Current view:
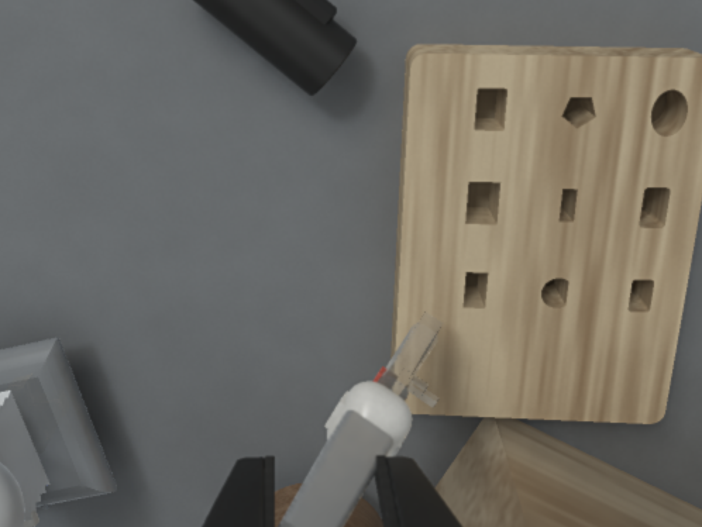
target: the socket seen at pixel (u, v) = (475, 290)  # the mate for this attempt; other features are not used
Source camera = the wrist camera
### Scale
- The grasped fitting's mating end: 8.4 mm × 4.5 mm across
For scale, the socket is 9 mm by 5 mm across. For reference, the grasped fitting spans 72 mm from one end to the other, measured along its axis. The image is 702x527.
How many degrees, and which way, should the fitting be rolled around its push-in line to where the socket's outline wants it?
25.7° counterclockwise.
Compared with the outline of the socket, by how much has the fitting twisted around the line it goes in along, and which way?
Clockwise, 25.7°.
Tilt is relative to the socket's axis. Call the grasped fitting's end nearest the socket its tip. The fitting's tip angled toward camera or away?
away
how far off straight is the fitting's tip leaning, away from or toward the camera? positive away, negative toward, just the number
+6.8°
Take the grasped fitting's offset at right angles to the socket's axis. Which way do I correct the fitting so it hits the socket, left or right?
right
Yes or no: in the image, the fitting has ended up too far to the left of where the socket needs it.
Yes
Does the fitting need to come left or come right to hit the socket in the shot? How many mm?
Right, 13.0 mm
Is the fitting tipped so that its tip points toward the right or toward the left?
Its tip points toward the right.
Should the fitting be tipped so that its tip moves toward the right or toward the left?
Its tip should move toward the left.
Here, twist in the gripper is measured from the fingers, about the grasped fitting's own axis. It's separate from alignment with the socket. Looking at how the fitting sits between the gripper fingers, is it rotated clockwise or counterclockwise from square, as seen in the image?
Clockwise
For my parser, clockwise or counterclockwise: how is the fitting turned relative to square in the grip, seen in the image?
clockwise
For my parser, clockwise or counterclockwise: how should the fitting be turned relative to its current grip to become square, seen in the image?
counterclockwise
